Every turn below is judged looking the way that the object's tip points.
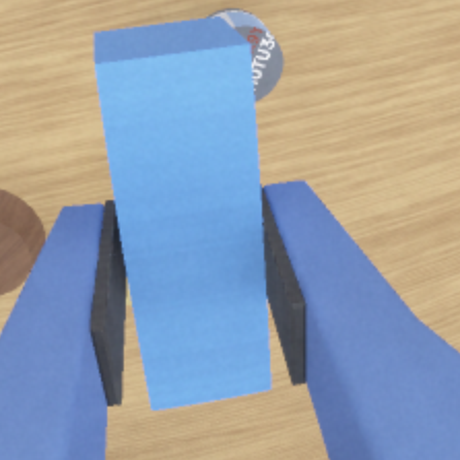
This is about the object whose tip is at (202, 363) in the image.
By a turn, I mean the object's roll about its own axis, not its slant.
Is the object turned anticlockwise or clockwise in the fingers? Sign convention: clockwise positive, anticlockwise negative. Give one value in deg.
-5.1
